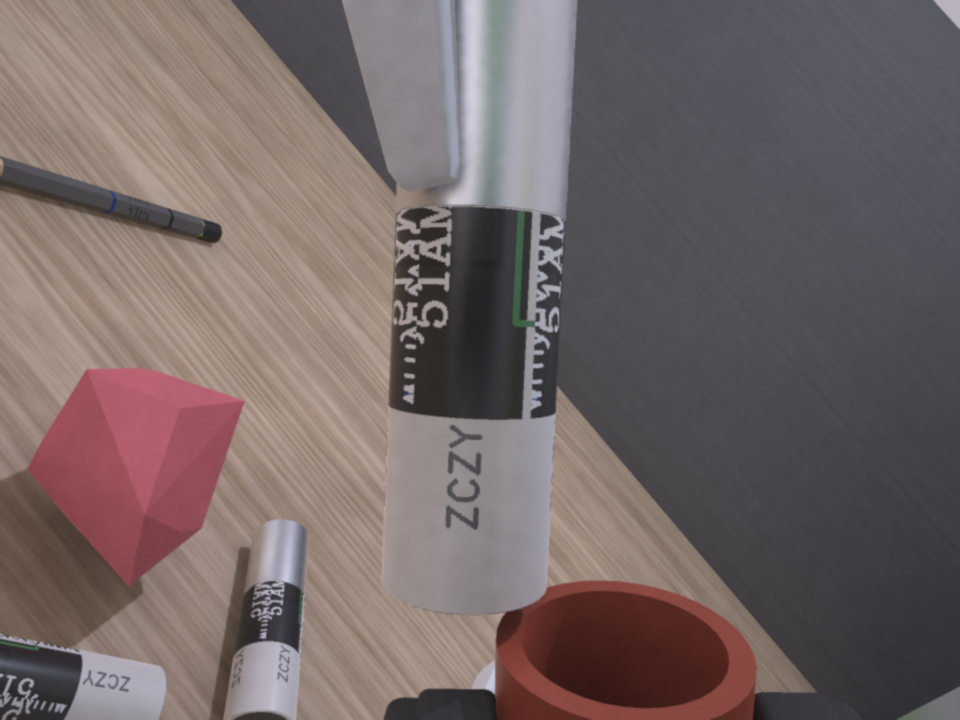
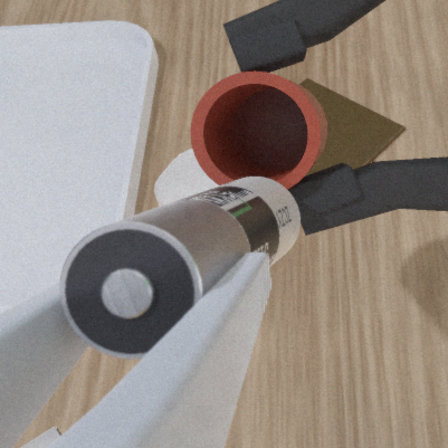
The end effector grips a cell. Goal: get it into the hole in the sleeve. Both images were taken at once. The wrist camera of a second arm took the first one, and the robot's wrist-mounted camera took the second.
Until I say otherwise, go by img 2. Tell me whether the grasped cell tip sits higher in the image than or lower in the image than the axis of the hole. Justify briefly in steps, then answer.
Tip at x=256, y=220, hole at x=256, y=134
Gap along the axis ≈ 3.2 mm
Pushed straight in, it lands at x=258, y=218
Its miss has a component of 83.7 px toward the bottom of the picture
Scale that way ≈ 4.75 px/mm
Offset = 83.7 / 4.75 = 17.6 mm
Answer: Lower
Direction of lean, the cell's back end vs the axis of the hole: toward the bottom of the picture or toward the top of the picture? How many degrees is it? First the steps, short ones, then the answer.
Tip at x=256, y=220
50 mm back along its center line: x=170, y=268
If it were straight, that would be at x=215, y=264
The difference has a component of 3.4 px toward the bottom of the picture
At about 6.7 px/mm, that's 3.4 / 6.7 = 0.5 mm
Its back end leans asin(0.5 / 50) = 1° that way, so its tip points toward the top of the picture
Answer: Down, 1°
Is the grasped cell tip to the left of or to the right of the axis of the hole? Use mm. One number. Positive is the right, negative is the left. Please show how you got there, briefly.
Tip at x=256, y=220, hole at x=256, y=134
Gap along the axis ≈ 3.2 mm
Pushed straight in, it lands at x=258, y=218
Its miss has a component of 0.2 px to the right
Scale that way ≈ 4.92 px/mm
Offset = 0.2 / 4.92 = 0.0 mm
Answer: 0.0
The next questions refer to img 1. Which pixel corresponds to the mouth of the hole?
x=622, y=641
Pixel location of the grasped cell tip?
x=464, y=583
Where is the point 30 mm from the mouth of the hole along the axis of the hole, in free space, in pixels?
x=636, y=357
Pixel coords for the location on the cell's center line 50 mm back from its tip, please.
x=484, y=127
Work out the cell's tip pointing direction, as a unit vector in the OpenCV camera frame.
[-0.05, 1.00, 0.06]
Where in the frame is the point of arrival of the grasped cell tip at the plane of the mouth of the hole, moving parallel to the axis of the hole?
x=463, y=609
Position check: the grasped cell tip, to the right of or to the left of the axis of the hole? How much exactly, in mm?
Left, 17.1 mm
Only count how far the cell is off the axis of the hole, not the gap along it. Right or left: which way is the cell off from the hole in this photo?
It's off to the left.
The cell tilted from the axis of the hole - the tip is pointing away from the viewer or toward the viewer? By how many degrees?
Toward, 7°
